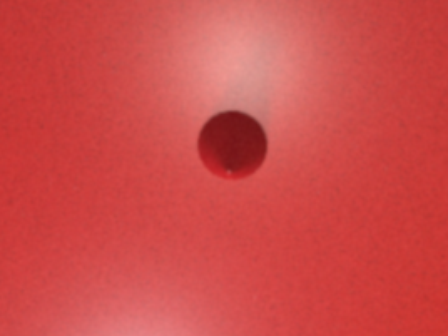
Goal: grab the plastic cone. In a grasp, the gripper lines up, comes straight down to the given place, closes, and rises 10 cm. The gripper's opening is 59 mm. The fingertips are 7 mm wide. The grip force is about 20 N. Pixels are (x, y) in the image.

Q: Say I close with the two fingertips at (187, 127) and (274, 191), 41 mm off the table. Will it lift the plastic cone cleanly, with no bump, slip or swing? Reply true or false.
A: true
